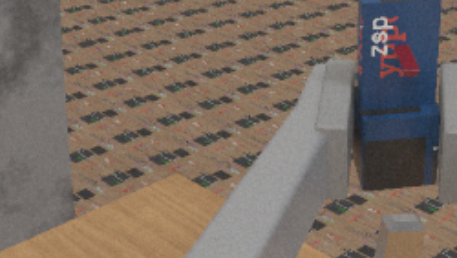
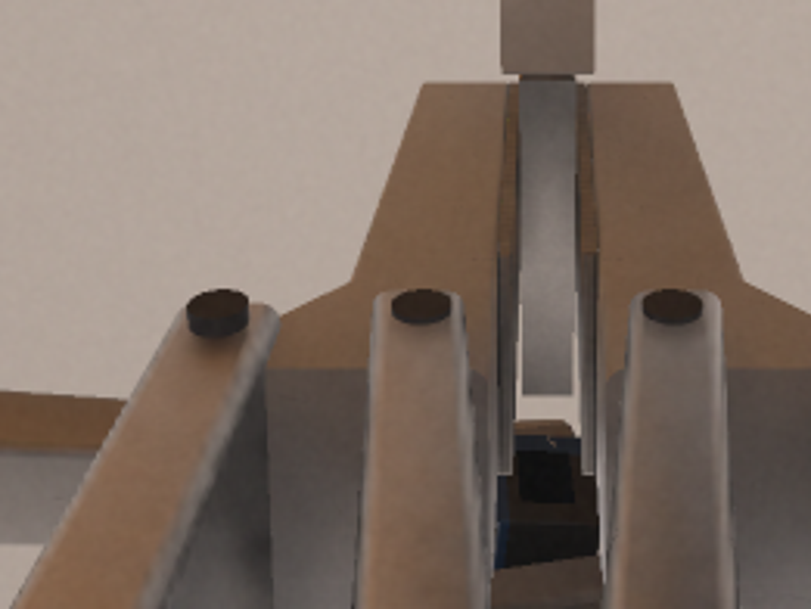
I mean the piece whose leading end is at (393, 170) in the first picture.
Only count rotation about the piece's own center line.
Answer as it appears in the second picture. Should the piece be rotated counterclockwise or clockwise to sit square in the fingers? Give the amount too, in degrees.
Counterclockwise, 13 deg
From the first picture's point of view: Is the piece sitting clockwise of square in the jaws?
No
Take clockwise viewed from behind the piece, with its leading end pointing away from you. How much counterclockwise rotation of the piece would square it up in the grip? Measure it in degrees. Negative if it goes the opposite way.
-13
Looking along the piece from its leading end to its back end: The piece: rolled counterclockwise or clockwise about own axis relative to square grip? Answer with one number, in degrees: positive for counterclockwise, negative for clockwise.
-13
